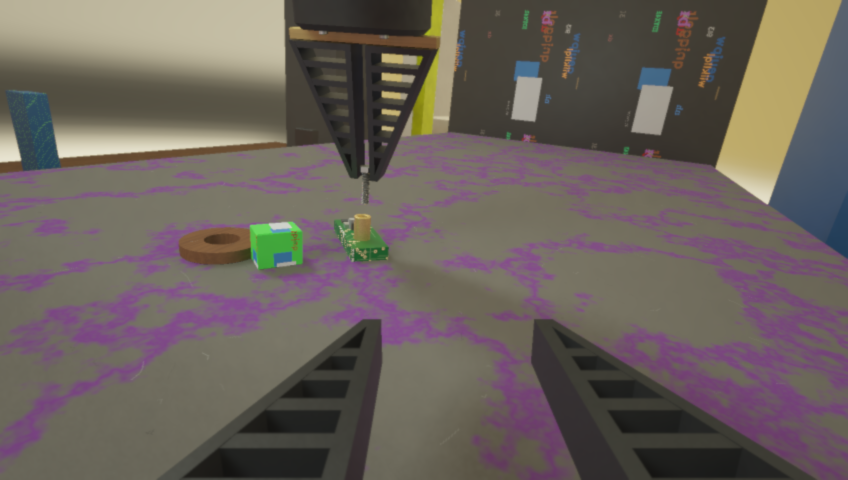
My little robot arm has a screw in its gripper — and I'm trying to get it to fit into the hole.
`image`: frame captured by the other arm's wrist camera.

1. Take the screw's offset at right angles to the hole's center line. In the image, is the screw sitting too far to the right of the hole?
Yes
